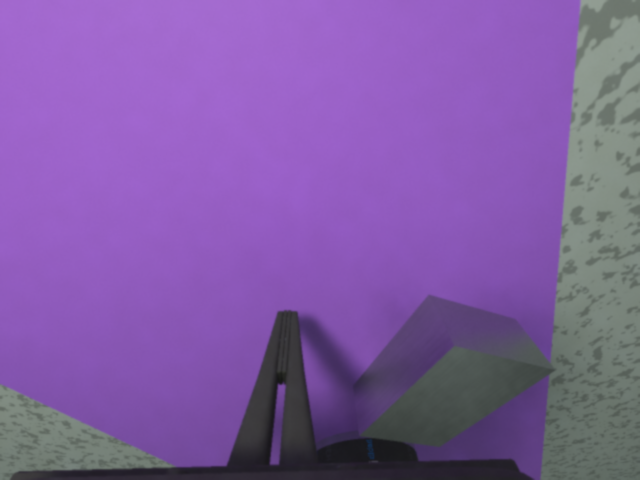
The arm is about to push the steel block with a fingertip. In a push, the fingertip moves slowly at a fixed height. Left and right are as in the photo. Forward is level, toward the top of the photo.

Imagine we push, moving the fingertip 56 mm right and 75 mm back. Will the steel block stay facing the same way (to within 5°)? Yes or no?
No

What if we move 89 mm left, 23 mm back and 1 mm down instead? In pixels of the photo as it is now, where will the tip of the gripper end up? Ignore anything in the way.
(94, 353)

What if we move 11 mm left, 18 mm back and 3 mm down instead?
(267, 339)

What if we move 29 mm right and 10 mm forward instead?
(361, 297)

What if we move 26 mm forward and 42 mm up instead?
(266, 387)
